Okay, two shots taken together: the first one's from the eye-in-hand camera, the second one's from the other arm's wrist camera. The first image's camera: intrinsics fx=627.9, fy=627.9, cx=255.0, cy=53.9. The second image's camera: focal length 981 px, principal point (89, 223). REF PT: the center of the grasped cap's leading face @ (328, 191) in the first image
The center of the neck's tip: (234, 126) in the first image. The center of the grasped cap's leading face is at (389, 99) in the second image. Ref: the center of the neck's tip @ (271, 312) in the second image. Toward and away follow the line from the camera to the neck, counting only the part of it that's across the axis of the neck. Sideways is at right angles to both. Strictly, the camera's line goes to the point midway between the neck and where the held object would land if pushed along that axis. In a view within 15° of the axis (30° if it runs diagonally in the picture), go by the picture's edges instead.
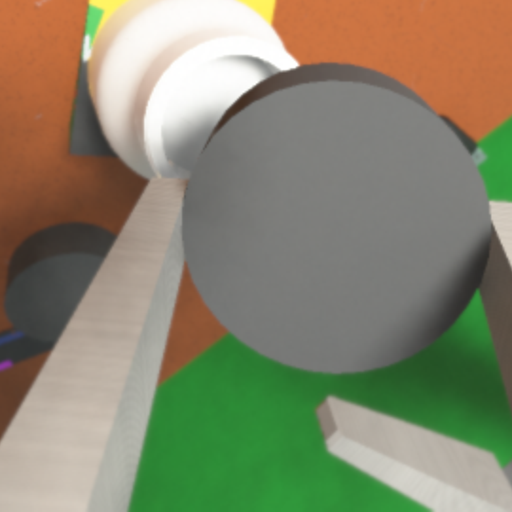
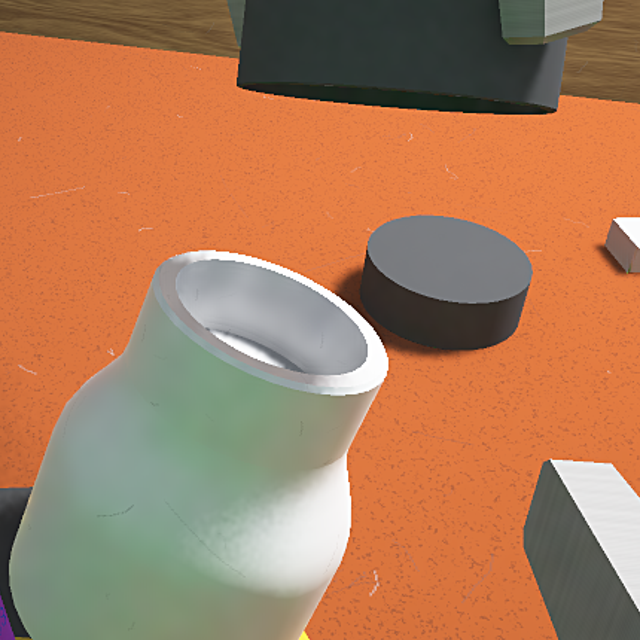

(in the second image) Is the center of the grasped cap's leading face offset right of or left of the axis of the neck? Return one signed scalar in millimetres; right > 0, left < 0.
3.9
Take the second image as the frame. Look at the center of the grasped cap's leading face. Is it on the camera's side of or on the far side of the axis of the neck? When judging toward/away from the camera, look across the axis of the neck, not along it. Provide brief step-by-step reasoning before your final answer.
The second image: leading end at (389, 99), neck at (271, 312)
The first image: leading end at (328, 191), neck at (234, 126)
Let g be the gap along the axis, d the offset away from the second image's camera, and s the offset to the right in the second image
s ≈ 3.9 mm
In the second image it looks 43.2 mm out along the axis: 0.9 g + 0.43 d = 43.2
In the first image it looks 23.4 mm out along the axis: 0.4 g - 0.91 d + 0.09 s = 23.4
Solving: g = 49.7 mm, d = -3.5 mm
Answer: Camera's side
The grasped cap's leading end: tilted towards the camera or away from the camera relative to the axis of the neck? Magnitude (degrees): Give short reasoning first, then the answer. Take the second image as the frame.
If it were straight, the grasped cap would be seen about 78° from end-on
It's seen about 93° from end-on
Its back end leans 93 - 78 = 15° away from the camera, so its leading end points towards the camera
Answer: Towards, 15°
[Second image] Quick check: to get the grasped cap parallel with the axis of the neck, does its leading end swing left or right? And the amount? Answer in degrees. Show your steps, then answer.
Leading end at (389, 99)
10 mm back along its center line: (396, 43)
If it were straight, that would be at (412, 47)
The difference has a component of 16.7 px left
At about 5.84 px/mm, that's 16.7 / 5.84 = 2.9 mm
Its back end leans asin(2.9 / 10) = 17° that way, so its leading end points right
Answer: Left, 17°
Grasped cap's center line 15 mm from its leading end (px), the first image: (332, 221)
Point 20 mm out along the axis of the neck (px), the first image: (257, 148)
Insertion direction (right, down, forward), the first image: [-0.32, -0.16, 0.93]
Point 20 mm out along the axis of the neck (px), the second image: (308, 228)
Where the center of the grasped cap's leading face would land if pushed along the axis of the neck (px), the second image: (286, 328)
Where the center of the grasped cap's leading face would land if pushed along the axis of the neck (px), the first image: (253, 126)
